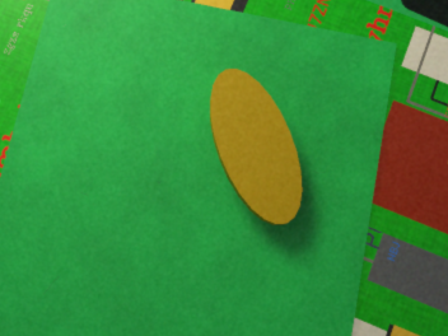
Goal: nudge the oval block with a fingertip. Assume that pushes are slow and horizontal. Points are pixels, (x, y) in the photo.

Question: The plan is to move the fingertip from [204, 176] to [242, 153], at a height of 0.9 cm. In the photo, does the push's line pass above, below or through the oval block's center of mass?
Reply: Through it

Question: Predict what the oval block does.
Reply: It slides along with almost no turn.
